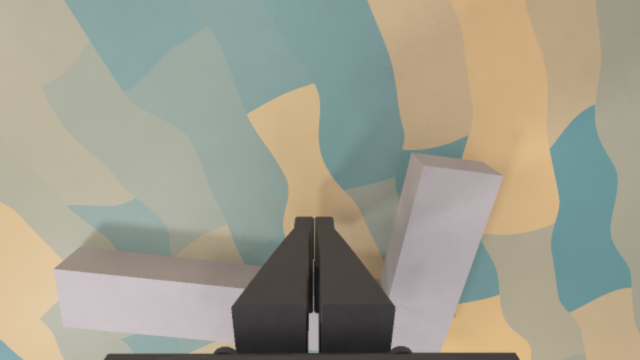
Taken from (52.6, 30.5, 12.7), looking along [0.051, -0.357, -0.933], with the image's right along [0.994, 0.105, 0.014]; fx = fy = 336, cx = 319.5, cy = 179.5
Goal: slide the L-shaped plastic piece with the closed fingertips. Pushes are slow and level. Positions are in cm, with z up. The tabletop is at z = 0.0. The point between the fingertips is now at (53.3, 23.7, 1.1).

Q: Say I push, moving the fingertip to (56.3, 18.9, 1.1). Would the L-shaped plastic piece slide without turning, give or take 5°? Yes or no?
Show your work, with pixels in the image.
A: The push goes from (314, 237) to (370, 334).
In the image, it goes mostly down.
The center of mass is at (306, 287).
The push's line passes right of the center of mass.
Pushing down, right of the center of mass, turns it clockwise.
Answer: No
